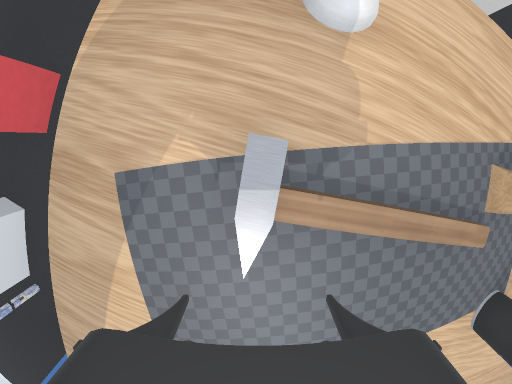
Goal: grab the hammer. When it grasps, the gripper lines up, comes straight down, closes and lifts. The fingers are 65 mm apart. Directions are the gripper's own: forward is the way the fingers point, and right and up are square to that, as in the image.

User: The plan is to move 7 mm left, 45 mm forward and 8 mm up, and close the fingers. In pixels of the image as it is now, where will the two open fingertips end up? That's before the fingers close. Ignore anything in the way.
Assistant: (195, 247) and (299, 248)

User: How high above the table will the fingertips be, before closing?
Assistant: 32 mm

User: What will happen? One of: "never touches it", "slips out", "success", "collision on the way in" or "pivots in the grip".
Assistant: never touches it

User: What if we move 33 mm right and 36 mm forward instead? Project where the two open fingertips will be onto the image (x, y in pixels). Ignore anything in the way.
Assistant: (258, 266) and (361, 261)

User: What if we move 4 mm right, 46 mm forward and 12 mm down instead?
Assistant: (214, 275) and (312, 274)

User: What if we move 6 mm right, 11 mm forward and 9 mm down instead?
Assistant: (207, 301) and (330, 299)

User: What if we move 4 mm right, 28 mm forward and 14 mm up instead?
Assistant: (206, 247) and (322, 247)
